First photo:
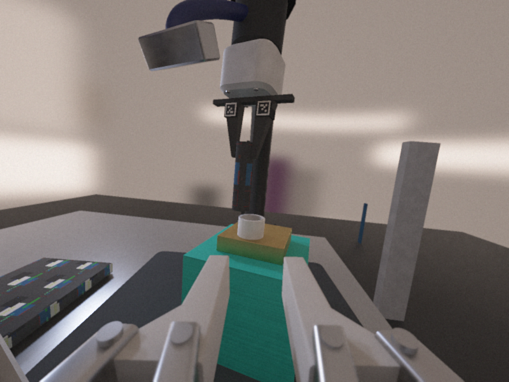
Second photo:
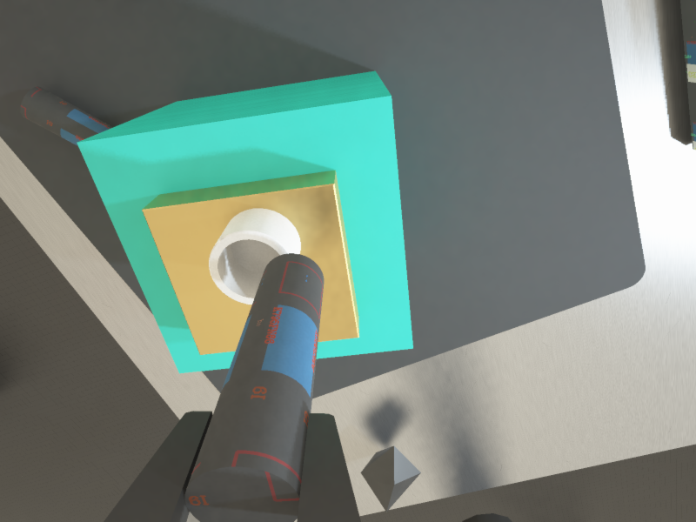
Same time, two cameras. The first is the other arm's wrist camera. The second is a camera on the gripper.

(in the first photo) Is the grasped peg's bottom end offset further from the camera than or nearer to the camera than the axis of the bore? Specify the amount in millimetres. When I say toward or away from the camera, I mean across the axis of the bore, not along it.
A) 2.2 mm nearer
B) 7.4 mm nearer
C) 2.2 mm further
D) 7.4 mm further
D
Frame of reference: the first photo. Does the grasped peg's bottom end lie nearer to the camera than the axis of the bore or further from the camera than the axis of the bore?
further
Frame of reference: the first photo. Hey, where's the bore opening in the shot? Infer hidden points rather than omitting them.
(251, 217)
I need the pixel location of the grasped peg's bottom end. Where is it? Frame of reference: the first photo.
(240, 209)
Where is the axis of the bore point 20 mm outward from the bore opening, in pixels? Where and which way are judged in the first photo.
(253, 201)
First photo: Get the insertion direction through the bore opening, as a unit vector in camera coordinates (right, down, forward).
[-0.08, 0.99, 0.14]
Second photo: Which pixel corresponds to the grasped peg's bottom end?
(293, 280)
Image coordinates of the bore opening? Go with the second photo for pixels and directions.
(251, 270)
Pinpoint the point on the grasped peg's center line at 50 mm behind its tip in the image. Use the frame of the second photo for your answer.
(270, 383)
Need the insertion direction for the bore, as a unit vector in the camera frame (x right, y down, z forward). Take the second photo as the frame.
[0.00, -0.48, 0.88]
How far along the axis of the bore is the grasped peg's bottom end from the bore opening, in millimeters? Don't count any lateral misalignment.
7.0 mm
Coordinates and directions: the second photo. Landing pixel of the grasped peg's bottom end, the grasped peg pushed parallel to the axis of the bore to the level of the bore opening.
(295, 270)
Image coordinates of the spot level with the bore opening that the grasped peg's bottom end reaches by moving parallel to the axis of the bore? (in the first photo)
(240, 214)
